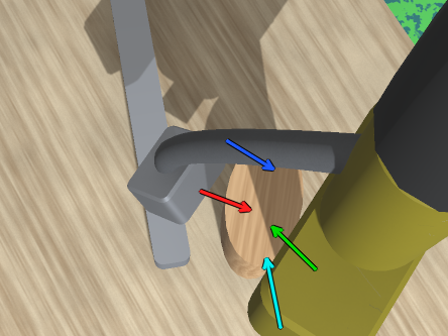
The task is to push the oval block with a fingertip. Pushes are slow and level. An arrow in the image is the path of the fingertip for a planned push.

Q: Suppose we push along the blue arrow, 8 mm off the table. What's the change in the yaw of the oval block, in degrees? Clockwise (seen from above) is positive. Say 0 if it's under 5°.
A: 19
